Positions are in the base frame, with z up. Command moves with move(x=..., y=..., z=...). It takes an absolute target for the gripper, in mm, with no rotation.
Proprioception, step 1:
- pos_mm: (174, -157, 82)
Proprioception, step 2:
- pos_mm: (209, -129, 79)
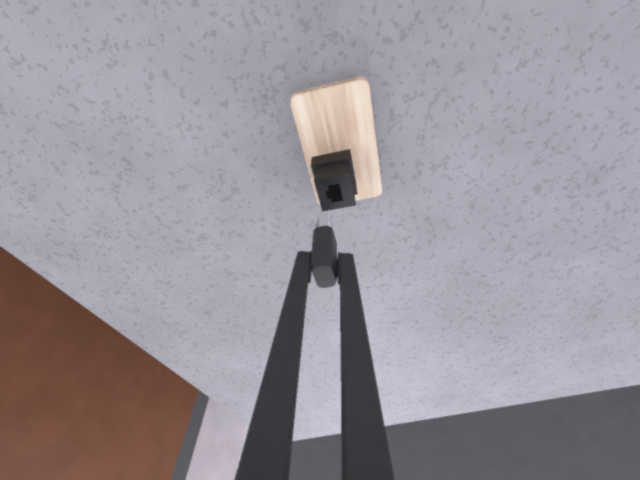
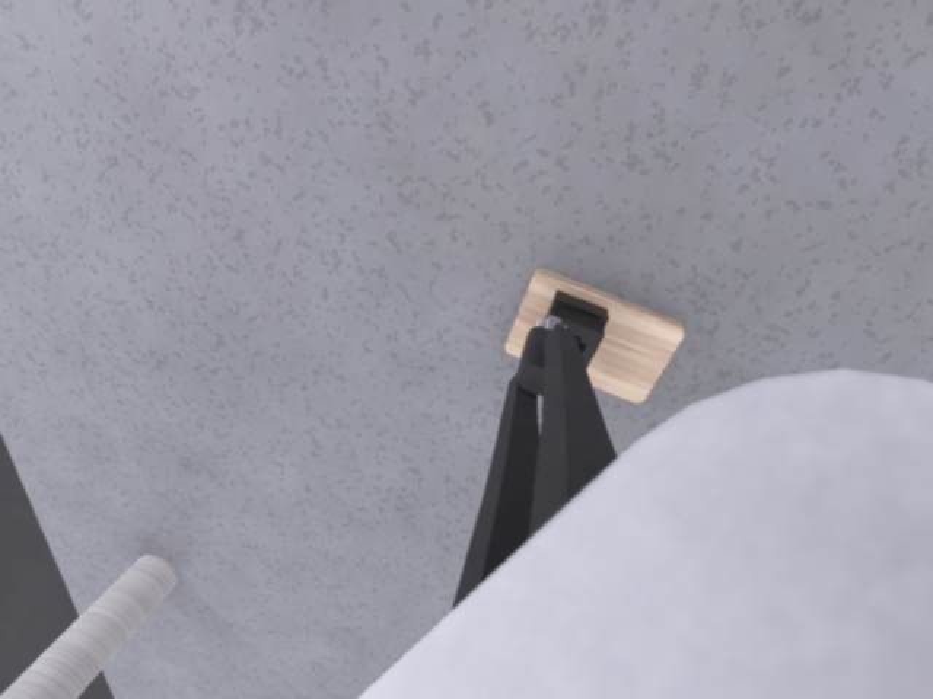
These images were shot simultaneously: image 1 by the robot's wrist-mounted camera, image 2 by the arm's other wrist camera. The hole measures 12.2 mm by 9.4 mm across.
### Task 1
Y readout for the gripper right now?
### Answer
-129
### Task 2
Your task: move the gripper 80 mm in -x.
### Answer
move(x=129, y=-129, z=79)
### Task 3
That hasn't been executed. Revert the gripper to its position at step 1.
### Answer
move(x=174, y=-157, z=82)
